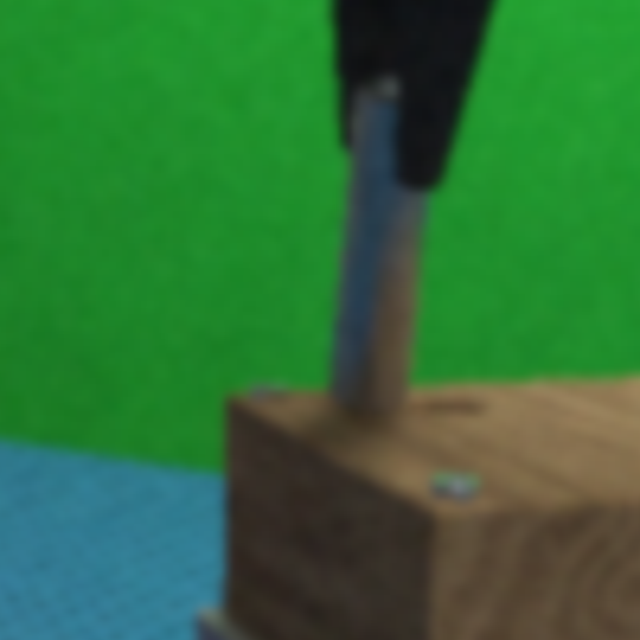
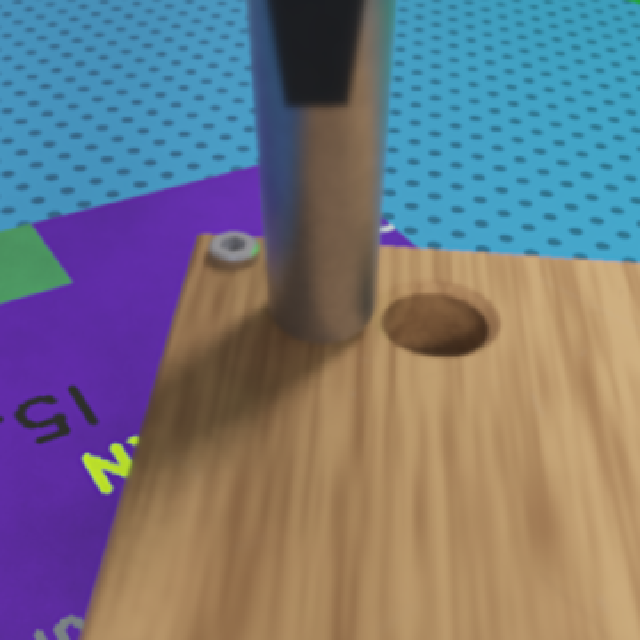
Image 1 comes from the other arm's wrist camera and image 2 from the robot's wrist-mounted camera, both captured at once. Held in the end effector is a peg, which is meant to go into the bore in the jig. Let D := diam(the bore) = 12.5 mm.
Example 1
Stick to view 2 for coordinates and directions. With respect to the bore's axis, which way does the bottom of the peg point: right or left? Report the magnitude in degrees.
Right, 1.0°

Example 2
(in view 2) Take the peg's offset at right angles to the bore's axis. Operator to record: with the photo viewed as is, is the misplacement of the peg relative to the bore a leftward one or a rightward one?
Leftward

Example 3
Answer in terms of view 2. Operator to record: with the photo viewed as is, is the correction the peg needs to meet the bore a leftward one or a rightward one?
Rightward

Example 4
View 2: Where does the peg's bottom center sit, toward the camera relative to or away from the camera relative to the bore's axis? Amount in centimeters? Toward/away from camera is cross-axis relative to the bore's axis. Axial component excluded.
Toward, 0.19 cm

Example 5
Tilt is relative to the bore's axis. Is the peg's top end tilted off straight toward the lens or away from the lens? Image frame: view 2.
Toward the lens, 14.3 degrees.
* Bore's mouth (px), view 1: (441, 403)
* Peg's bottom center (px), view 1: (367, 399)
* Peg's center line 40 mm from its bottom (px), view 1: (393, 146)
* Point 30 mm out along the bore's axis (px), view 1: (445, 209)
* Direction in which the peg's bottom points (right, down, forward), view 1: [-0.05, 0.96, 0.27]
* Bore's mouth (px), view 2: (436, 316)
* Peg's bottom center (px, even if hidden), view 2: (322, 305)
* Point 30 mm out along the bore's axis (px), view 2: (473, 62)
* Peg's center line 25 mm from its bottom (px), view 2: (321, 133)
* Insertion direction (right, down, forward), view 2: [-0.03, 0.74, 0.67]
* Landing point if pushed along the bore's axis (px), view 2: (321, 315)
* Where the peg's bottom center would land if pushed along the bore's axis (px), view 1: (366, 408)
